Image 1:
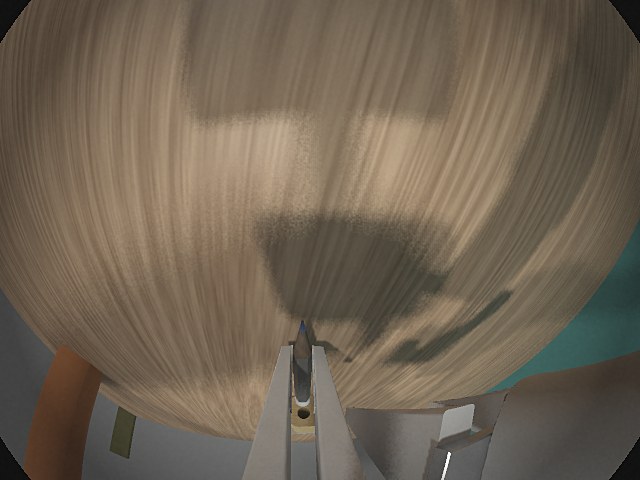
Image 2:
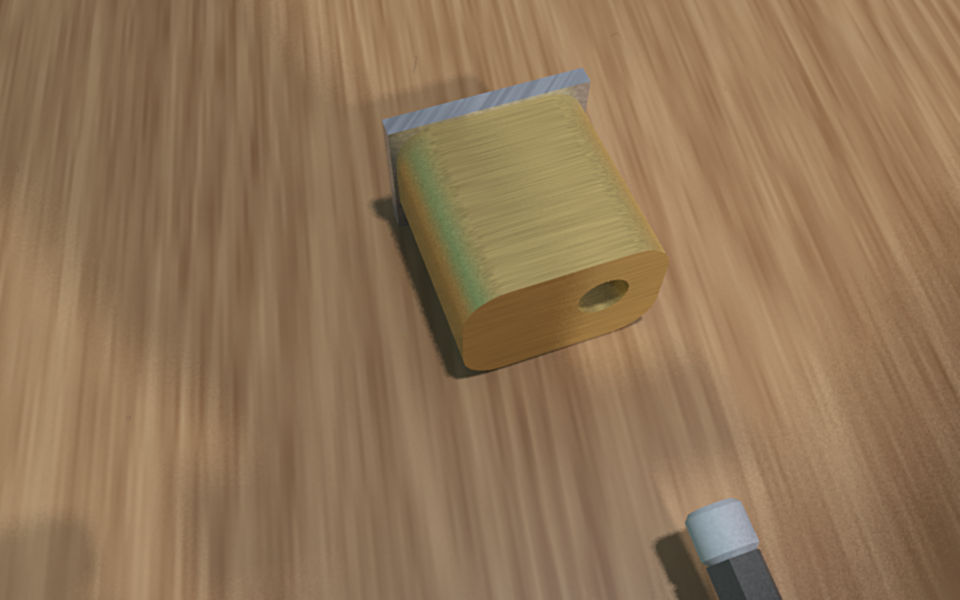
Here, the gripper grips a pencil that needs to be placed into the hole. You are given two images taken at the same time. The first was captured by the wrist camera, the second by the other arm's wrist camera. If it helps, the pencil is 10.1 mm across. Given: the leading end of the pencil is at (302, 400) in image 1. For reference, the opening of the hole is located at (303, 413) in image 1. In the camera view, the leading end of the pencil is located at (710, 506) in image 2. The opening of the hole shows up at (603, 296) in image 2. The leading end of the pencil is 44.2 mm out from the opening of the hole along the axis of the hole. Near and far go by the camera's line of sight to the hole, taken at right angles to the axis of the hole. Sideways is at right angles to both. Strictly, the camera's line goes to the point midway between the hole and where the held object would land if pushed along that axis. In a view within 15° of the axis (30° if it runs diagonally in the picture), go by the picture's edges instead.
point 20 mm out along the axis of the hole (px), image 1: (303, 408)
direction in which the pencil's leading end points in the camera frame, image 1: [-0.05, 0.87, 0.48]
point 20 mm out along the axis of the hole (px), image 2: (648, 384)
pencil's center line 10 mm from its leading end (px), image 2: (735, 565)
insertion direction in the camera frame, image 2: [-0.34, -0.81, 0.48]
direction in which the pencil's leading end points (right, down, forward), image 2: [-0.32, -0.86, 0.39]
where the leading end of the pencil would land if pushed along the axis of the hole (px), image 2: (602, 296)
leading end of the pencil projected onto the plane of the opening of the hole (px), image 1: (303, 413)
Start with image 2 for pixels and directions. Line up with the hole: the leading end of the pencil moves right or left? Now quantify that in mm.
0.1 mm right
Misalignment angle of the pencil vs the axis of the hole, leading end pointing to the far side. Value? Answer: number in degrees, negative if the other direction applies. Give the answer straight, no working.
-5
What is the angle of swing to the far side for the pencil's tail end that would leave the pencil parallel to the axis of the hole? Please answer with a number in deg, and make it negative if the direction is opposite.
-5
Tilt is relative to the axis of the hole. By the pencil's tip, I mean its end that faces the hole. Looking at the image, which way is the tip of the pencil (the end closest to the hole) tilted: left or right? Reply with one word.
right
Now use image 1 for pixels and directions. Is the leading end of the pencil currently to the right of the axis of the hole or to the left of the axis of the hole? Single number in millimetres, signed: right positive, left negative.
0.1
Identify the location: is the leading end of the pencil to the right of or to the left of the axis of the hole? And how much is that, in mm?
0.1 mm right
